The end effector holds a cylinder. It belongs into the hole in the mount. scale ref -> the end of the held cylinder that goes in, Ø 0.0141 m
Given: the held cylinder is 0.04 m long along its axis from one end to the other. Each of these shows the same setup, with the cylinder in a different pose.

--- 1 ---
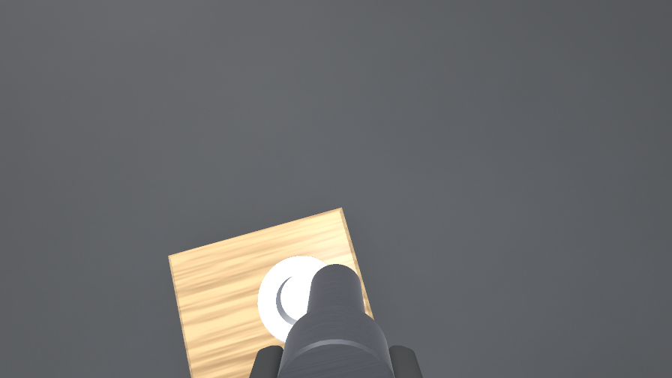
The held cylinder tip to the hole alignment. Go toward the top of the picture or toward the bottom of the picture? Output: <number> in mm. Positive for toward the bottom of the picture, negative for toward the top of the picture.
4
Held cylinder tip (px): (335, 287)
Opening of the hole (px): (300, 300)
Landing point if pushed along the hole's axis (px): (336, 286)

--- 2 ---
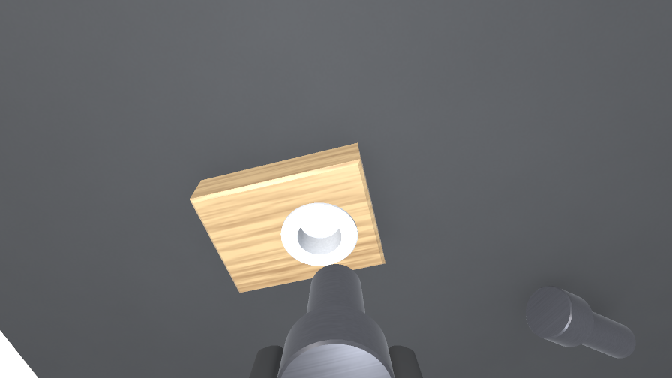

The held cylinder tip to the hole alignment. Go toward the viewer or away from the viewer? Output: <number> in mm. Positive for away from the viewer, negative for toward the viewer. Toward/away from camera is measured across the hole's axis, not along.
-1
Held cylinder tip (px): (335, 287)
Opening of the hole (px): (319, 237)
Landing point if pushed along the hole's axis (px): (334, 241)

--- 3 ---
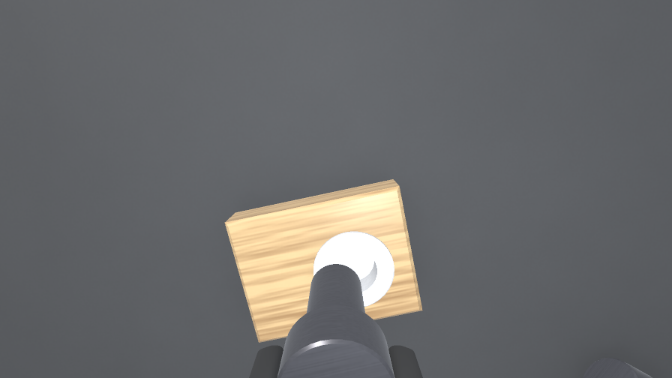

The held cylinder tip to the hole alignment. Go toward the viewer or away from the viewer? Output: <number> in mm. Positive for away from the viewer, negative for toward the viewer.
0
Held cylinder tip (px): (335, 287)
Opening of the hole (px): (353, 271)
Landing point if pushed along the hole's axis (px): (335, 271)

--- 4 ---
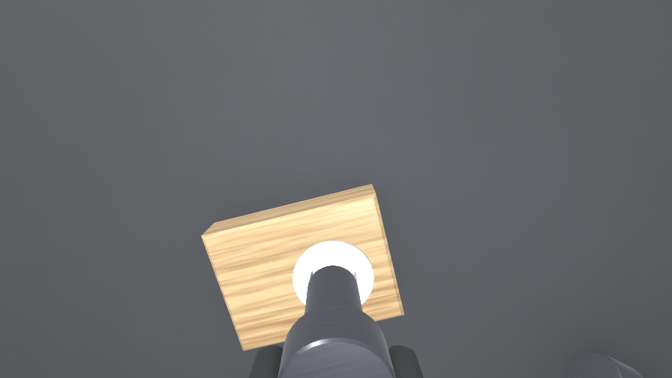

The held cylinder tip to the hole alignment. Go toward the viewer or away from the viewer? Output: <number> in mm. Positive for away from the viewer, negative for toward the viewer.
2
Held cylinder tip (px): (332, 289)
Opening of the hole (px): (333, 280)
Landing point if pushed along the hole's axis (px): (333, 273)

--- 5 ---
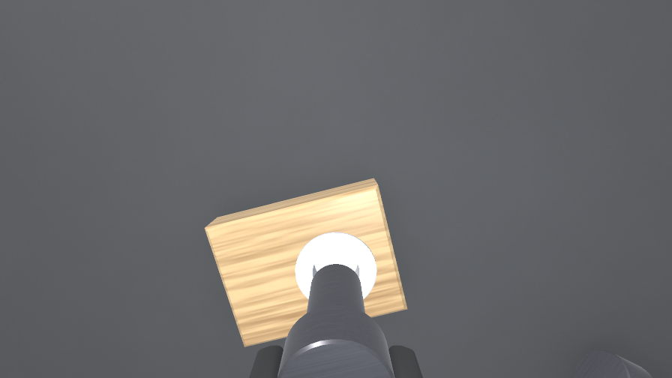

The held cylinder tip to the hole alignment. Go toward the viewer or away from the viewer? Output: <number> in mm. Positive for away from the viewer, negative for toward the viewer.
0
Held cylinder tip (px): (335, 287)
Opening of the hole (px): (335, 272)
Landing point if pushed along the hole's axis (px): (335, 272)

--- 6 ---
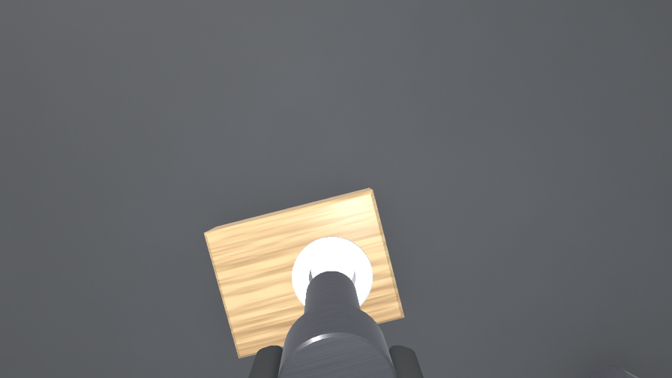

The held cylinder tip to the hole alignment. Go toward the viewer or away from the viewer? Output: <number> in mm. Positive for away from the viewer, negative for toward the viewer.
-2
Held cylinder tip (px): (331, 295)
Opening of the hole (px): (332, 277)
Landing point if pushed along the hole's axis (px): (331, 283)
